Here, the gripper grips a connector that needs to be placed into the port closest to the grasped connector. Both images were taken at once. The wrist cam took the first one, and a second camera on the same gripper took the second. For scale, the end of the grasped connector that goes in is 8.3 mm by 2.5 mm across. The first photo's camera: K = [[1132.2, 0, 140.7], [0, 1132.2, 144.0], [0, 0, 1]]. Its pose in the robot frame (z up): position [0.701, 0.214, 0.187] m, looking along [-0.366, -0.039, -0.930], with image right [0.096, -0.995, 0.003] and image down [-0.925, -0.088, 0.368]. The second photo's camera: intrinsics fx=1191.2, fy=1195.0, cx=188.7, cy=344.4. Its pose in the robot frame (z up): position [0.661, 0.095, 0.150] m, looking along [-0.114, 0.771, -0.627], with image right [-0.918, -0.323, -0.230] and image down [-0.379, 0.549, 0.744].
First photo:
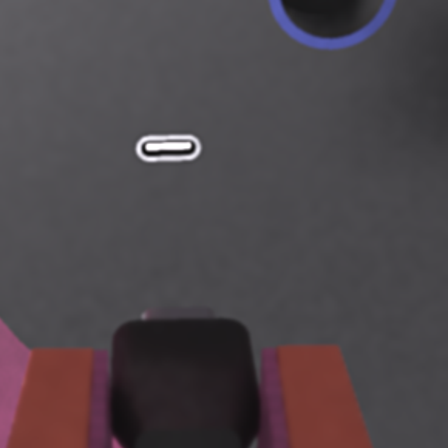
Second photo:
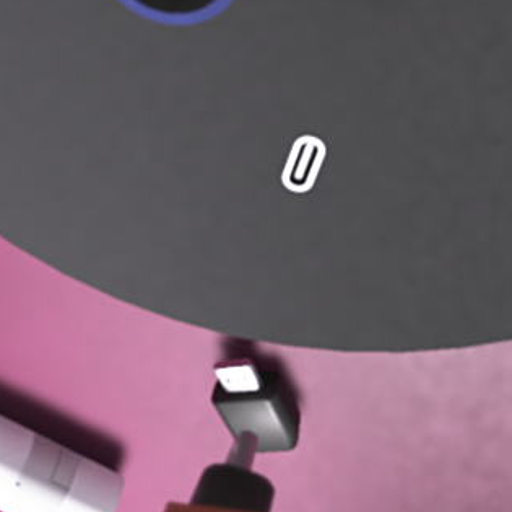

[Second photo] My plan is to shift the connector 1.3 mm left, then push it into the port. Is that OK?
Yes. It's already straight, so go ahead.
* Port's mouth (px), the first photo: [168, 148]
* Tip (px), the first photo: [178, 315]
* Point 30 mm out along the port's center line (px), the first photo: [174, 233]
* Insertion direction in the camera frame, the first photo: [0.00, -0.37, 0.93]
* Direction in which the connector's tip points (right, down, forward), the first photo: [0.00, -0.37, 0.93]
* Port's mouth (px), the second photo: [303, 164]
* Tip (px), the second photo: [241, 449]
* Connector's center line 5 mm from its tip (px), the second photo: [232, 485]
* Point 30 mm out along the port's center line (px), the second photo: [261, 324]
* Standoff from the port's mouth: 48.5 mm
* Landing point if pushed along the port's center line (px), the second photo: [312, 167]
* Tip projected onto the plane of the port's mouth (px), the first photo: [168, 156]
